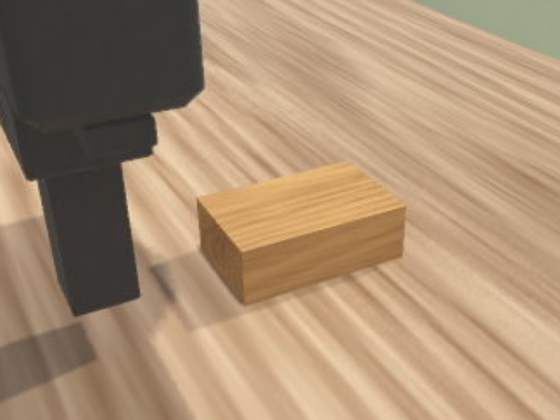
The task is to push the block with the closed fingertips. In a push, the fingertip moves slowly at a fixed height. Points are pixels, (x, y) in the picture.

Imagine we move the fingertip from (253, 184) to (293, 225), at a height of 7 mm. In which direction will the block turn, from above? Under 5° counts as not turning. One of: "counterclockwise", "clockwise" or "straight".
straight
